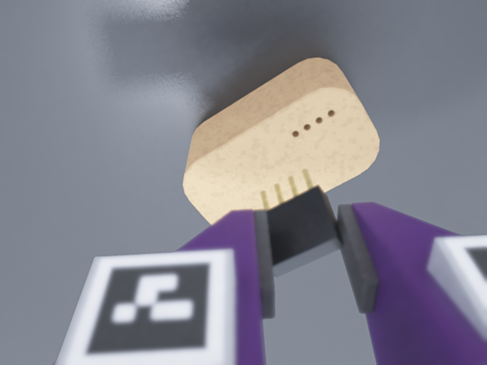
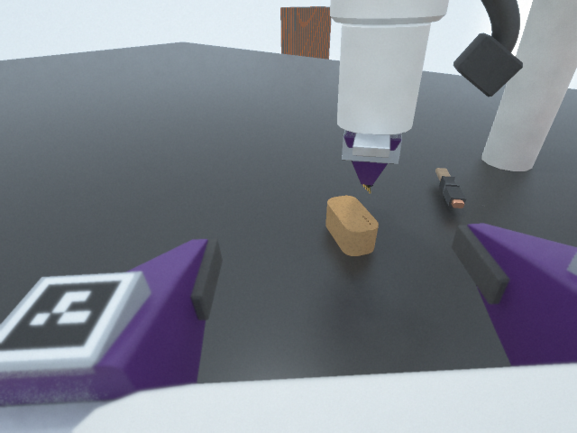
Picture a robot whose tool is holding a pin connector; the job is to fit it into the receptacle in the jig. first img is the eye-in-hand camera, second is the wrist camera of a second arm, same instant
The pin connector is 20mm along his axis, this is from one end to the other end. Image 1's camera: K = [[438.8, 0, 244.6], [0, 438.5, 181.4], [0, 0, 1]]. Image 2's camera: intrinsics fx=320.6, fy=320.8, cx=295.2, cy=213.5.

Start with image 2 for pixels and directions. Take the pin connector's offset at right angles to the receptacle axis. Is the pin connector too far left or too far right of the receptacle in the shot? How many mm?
Left, 3 mm
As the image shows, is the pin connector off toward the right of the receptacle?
No
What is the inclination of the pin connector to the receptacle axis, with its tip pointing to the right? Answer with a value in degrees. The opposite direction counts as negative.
13
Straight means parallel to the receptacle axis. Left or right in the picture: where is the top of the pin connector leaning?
Left
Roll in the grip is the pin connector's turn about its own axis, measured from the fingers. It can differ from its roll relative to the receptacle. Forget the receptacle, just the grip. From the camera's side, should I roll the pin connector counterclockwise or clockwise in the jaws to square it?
clockwise
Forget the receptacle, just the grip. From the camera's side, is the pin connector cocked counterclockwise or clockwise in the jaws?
counterclockwise
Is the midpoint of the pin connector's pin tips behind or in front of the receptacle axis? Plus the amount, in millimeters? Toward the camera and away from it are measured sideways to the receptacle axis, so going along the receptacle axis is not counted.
behind, 9 mm
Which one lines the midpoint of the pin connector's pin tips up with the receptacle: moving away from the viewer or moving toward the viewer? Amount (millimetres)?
toward, 9 mm
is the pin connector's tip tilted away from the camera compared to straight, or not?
yes
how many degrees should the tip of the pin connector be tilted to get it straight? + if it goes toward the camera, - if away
+8°
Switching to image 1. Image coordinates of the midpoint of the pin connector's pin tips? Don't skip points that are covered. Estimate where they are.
(283, 181)
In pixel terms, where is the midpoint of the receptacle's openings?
(313, 124)
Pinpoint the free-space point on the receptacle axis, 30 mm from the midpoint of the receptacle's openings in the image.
(334, 187)
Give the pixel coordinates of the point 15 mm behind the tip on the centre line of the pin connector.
(299, 236)
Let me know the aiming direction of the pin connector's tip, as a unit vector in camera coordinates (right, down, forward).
[-0.14, -0.71, 0.69]
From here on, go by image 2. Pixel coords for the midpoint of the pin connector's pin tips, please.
(367, 189)
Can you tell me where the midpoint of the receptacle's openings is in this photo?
(366, 219)
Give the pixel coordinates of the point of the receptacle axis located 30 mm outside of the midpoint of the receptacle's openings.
(371, 187)
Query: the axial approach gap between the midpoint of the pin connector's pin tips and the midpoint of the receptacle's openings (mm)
22 mm
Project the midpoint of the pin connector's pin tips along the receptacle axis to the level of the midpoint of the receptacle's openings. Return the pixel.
(363, 213)
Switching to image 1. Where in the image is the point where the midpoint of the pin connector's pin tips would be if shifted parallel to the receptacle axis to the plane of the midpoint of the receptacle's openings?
(276, 136)
